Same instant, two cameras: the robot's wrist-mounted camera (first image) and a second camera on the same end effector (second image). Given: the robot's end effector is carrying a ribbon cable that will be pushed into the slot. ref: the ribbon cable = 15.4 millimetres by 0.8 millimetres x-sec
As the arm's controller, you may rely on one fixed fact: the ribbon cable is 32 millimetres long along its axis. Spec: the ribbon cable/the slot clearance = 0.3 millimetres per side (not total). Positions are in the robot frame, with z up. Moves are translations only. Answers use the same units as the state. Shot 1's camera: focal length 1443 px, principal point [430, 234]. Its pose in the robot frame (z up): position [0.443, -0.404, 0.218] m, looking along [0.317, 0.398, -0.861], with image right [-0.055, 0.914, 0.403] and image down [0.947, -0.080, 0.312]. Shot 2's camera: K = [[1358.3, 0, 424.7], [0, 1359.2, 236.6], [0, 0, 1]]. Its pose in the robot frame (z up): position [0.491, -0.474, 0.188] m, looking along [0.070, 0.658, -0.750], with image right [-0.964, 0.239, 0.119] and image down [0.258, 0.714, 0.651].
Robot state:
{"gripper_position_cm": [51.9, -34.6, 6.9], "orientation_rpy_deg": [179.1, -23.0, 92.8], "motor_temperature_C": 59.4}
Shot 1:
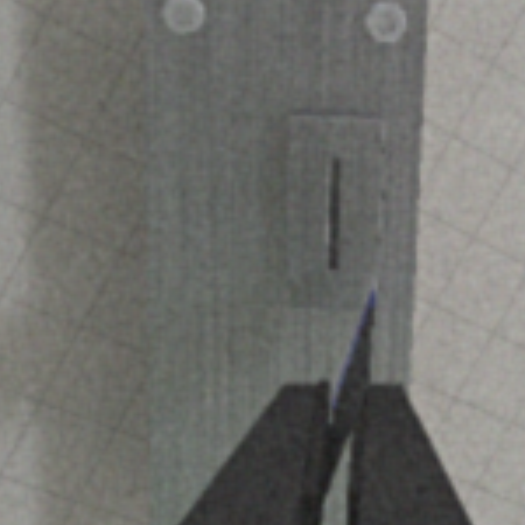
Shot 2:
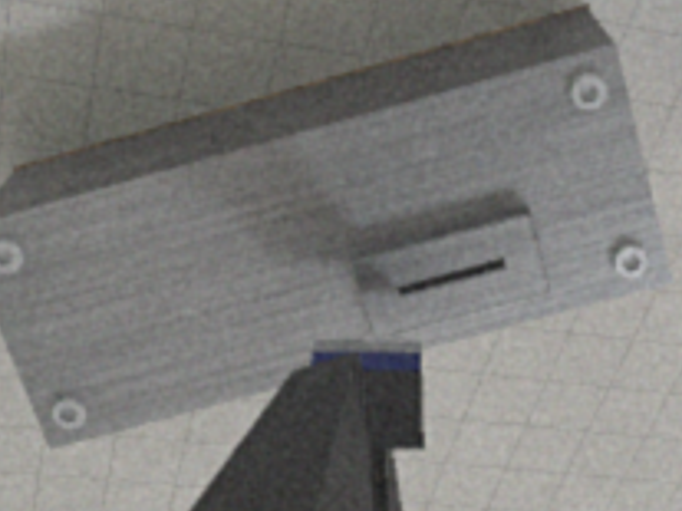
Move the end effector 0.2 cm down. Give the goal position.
[51.9, -34.6, 6.7]

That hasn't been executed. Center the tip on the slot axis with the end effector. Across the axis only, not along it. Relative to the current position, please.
[-1.4, -0.4, -0.1]
